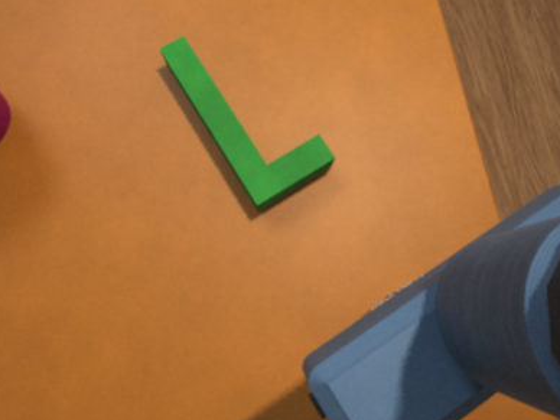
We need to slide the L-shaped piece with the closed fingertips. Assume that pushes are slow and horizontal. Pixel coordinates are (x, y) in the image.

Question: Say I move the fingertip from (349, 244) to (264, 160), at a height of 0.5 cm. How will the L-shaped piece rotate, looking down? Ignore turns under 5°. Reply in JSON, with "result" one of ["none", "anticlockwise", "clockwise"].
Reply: {"result": "none"}
